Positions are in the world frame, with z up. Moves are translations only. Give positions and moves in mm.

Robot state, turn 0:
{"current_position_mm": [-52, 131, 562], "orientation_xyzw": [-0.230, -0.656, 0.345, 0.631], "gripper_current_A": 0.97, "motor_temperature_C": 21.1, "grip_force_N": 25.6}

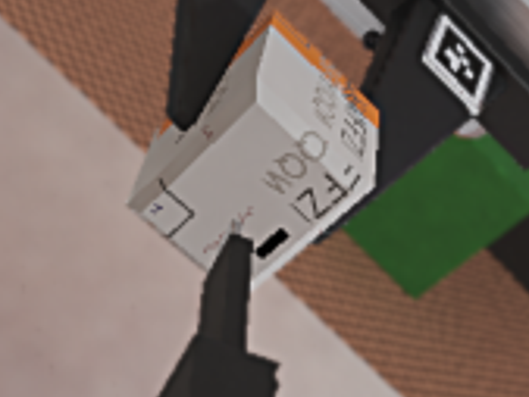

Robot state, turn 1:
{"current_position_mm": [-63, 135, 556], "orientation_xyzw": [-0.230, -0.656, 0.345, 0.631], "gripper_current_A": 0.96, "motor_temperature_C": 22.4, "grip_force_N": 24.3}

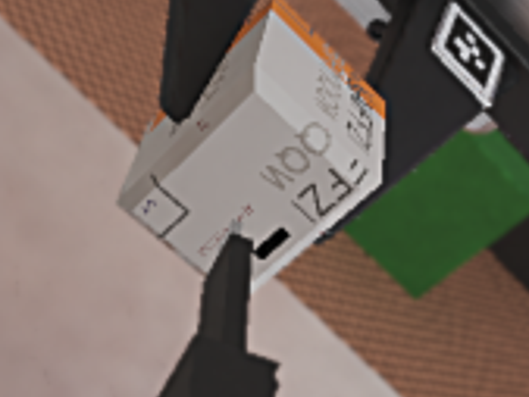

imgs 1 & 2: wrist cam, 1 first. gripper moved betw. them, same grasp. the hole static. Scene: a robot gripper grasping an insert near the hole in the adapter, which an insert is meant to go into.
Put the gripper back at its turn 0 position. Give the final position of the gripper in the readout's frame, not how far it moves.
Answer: [-52, 131, 562]
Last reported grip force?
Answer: 24.3 N
